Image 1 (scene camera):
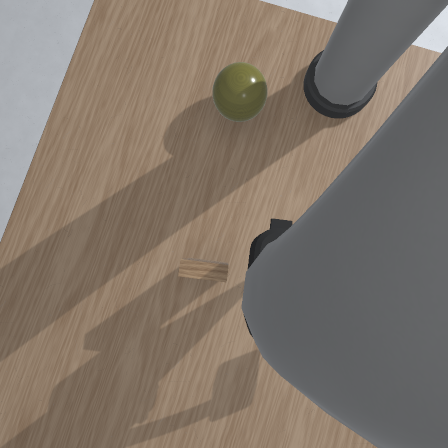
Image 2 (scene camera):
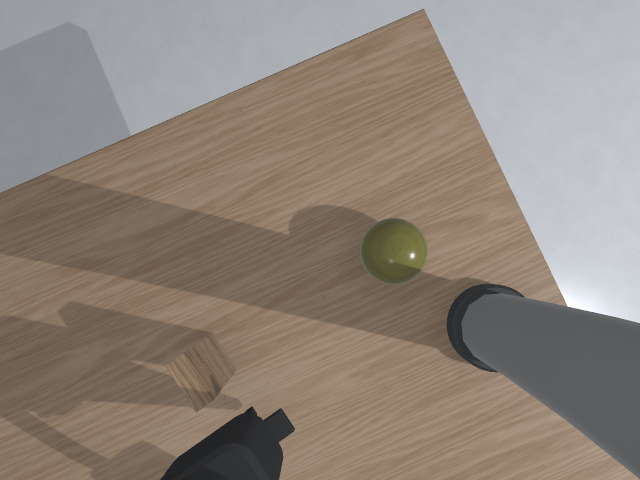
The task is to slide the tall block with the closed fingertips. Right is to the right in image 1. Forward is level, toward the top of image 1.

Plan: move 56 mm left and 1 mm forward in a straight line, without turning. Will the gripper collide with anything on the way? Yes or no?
Yes
